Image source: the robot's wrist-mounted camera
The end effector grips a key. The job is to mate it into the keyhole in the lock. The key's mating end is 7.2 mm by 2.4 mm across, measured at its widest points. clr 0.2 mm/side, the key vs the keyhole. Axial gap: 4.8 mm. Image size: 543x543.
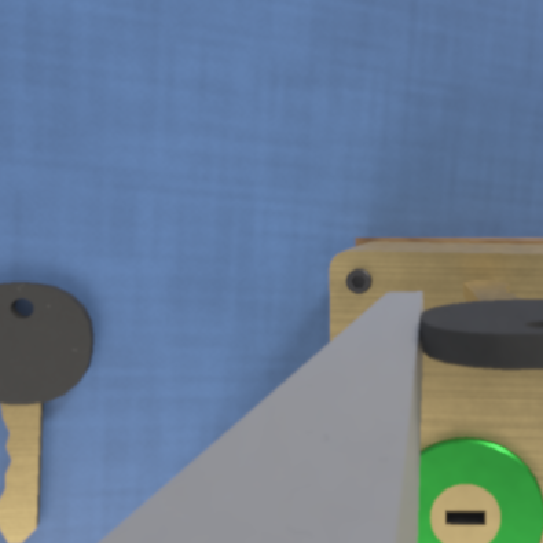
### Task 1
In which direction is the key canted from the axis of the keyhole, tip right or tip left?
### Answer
left

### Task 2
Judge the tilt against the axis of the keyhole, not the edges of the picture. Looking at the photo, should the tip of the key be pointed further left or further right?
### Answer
It should be pointed further right.

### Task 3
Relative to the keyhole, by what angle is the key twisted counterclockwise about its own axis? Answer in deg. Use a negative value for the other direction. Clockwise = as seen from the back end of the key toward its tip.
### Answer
2

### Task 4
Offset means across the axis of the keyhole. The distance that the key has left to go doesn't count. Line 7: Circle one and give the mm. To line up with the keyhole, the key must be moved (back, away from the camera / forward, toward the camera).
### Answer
Back, away from the camera, 44.1 mm
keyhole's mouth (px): x=465, y=517
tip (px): x=482, y=287
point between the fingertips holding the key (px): x=525, y=301
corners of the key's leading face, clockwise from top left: x=476, y=280, x=488, y=280, x=488, y=293, x=476, y=294
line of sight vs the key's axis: 10°
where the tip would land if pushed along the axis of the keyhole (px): x=481, y=284
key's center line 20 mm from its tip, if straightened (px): x=485, y=304
